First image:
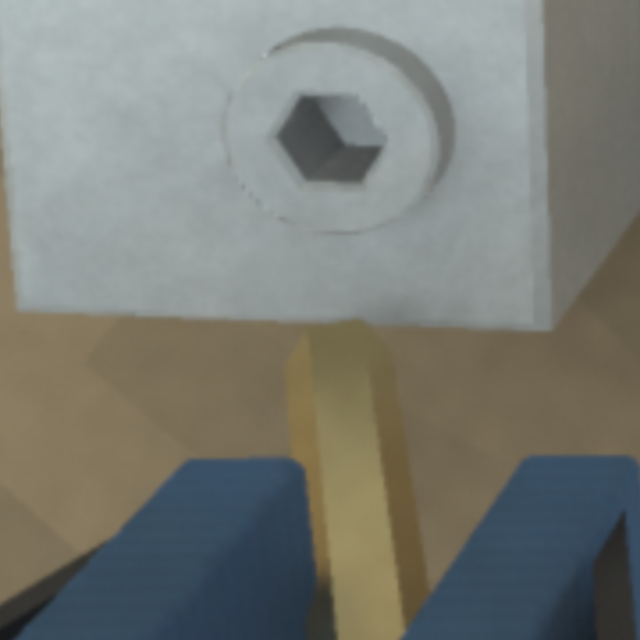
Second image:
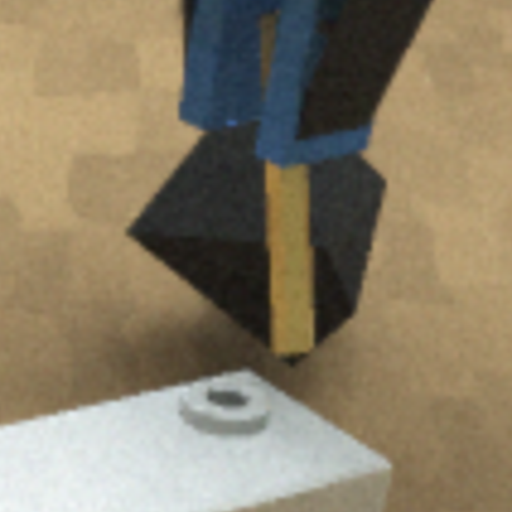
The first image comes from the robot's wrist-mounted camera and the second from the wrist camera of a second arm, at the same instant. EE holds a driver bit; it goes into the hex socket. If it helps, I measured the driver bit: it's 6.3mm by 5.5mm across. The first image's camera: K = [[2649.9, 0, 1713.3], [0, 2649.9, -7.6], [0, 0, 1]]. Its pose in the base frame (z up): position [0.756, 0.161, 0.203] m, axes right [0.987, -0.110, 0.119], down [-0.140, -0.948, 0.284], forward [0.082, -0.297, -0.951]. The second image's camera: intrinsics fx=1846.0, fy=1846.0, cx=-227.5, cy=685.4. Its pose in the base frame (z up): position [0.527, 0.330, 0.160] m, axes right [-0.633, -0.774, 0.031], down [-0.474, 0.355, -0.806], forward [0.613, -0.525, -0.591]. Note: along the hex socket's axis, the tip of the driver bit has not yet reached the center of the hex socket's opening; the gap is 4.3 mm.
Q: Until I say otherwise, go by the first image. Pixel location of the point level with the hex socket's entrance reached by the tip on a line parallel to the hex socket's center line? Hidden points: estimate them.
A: (361, 330)

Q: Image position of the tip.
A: (338, 356)

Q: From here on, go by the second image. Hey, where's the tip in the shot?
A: (294, 352)

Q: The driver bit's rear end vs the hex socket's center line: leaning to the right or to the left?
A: left

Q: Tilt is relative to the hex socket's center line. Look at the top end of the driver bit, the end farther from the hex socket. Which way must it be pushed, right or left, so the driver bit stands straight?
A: Right

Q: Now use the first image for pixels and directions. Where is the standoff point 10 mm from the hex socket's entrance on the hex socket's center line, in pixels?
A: (268, 195)

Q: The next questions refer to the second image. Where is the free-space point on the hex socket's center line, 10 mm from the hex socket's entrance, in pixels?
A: (239, 337)

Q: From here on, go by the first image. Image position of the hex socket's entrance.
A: (328, 141)

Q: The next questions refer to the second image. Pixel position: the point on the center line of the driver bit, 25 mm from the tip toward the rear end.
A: (287, 188)

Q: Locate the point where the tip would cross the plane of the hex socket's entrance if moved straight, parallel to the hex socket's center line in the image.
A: (288, 376)

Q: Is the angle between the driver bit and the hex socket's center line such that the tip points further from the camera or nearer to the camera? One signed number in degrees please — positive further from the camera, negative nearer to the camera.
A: -17

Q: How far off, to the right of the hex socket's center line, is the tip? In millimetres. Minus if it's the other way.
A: 9

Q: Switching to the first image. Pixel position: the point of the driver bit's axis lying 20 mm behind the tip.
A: (355, 499)

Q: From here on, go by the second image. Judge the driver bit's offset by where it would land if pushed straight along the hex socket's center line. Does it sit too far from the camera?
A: Yes.

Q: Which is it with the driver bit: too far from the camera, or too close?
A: Too far from the camera, 10 mm.

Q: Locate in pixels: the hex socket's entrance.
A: (227, 396)

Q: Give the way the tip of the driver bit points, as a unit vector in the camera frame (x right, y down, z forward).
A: [0.12, 0.95, 0.27]

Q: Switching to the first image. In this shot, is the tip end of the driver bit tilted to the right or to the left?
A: It's tilted to the left.
